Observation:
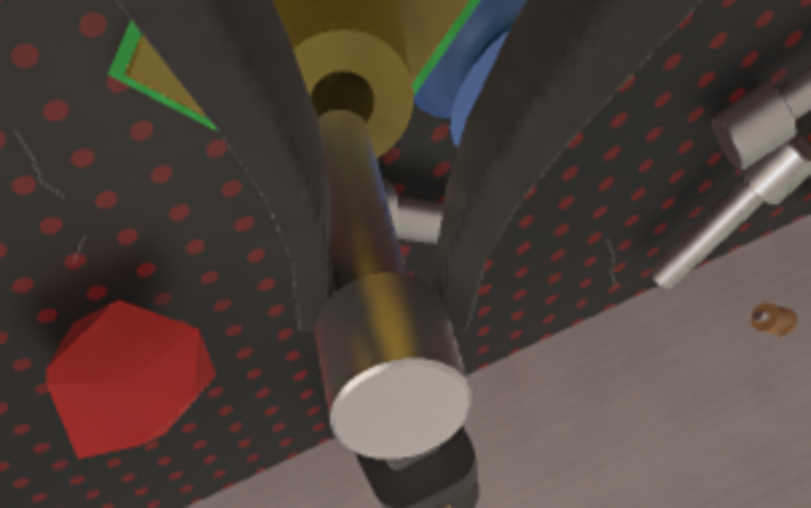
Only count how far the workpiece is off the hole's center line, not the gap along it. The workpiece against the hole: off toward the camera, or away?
away
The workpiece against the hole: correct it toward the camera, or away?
toward the camera
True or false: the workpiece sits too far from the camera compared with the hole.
True
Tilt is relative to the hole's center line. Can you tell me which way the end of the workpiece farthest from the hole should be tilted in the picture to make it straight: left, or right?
Left
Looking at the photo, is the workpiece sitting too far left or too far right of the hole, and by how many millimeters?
Too far left, 1.1 mm
